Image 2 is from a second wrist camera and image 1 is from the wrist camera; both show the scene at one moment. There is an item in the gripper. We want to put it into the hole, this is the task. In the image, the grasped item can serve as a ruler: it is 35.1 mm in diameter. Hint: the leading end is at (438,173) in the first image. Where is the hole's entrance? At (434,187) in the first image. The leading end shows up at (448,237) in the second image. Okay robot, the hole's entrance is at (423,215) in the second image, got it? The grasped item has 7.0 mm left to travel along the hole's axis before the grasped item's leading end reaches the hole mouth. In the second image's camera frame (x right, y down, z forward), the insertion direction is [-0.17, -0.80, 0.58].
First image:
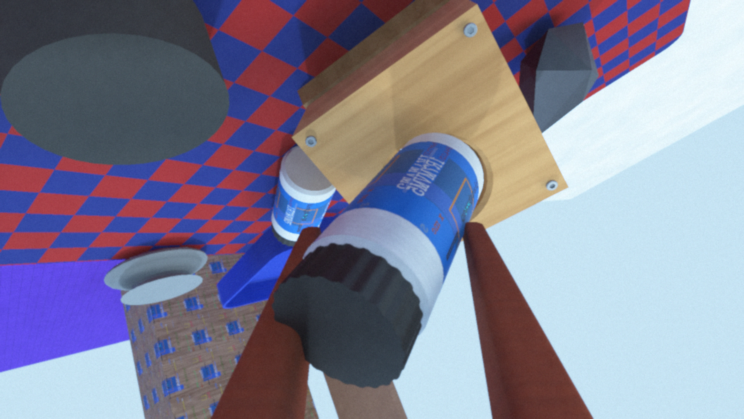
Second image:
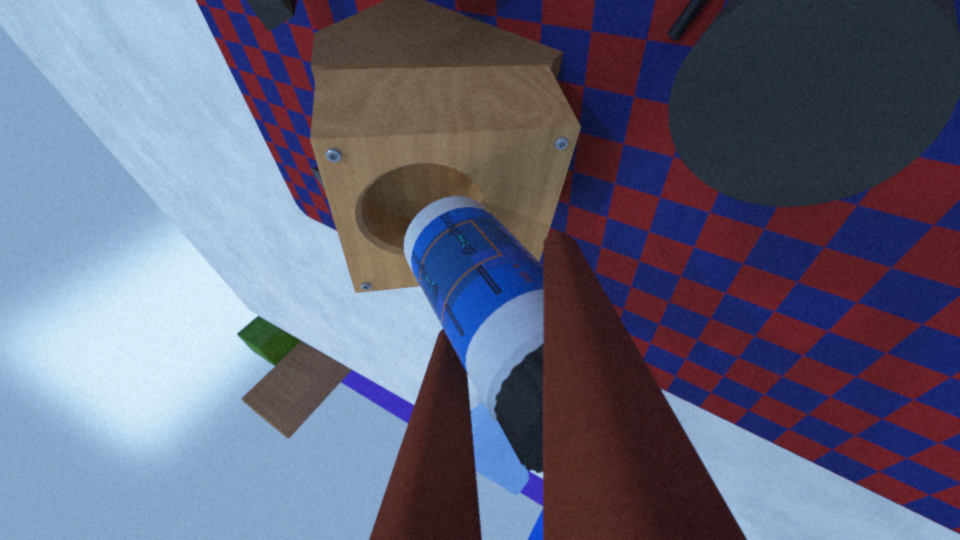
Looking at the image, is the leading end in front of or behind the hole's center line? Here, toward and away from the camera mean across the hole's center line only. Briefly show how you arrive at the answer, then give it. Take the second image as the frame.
The second image: leading end at (448,237), hole at (423,215)
The first image: leading end at (438,173), hole at (434,187)
Let g be the gap along the axis, d the offset away from the second image's camera, and s the offset to the right in the second image
s ≈ 7.7 mm
In the second image it looks 9.4 mm out along the axis: 0.72 g + 0.69 d - 0.02 s = 9.4
In the first image it looks 2.6 mm across the axis (right is positive): 0.91 d - 0.42 s = 2.6
Solving: g = 7.1 mm, d = 6.4 mm
Answer: Behind

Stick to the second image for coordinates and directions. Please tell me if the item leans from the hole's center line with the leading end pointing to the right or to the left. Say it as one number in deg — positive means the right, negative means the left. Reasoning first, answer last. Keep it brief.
Leading end at (448,237)
50 mm back along its center line: (510,321)
If it were straight, that would be at (470,362)
The difference has a component of 43.4 px to the right
At about 3.4 px/mm, that's 43.4 / 3.4 = 12.8 mm
Its rear end leans asin(12.8 / 50) = 15° that way, so its leading end points to the left
Answer: -15

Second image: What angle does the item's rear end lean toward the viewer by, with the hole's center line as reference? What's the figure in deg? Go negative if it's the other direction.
+17

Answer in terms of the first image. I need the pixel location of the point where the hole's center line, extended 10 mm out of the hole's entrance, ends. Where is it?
(437,199)

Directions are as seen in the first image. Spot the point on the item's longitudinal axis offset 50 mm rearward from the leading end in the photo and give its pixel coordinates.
(392,245)

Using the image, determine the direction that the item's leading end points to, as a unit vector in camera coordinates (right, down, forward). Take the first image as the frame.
[0.40, -0.49, 0.77]

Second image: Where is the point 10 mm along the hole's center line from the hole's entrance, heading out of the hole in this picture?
(426,235)

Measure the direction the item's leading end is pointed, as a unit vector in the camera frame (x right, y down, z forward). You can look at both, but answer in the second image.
[-0.41, -0.53, 0.74]

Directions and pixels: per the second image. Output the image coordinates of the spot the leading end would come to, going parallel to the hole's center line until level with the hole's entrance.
(445,223)

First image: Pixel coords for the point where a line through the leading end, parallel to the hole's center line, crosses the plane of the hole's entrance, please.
(436,165)
